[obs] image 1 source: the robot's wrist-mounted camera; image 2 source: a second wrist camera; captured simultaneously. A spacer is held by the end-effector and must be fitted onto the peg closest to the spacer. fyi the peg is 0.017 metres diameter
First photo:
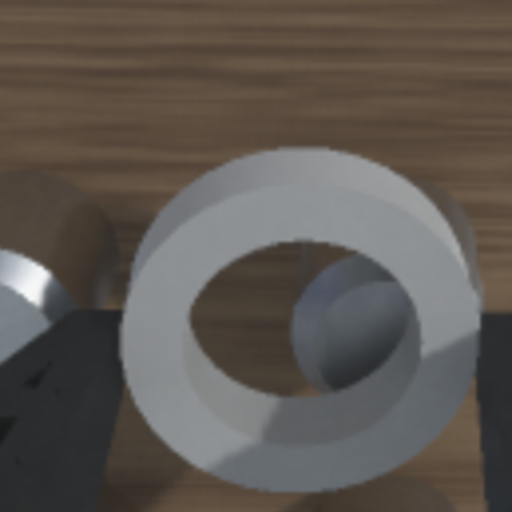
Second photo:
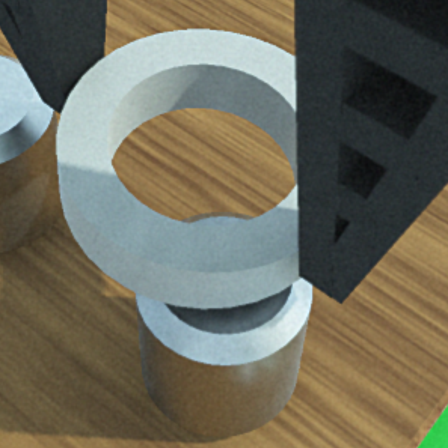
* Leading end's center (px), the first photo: x=300, y=303
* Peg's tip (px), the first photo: x=389, y=348
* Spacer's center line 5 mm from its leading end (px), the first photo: x=302, y=334
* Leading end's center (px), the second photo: x=201, y=182
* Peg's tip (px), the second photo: x=224, y=272
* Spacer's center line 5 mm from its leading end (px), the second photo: x=205, y=152
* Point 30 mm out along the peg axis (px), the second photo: x=235, y=47
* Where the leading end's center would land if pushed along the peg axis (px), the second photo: x=201, y=195
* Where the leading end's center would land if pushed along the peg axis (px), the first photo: x=301, y=289
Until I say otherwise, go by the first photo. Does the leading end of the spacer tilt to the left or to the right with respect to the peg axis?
Left
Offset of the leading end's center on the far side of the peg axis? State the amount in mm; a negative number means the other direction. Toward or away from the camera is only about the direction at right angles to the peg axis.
-5.2
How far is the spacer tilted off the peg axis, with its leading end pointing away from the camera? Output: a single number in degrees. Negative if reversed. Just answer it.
-0.1
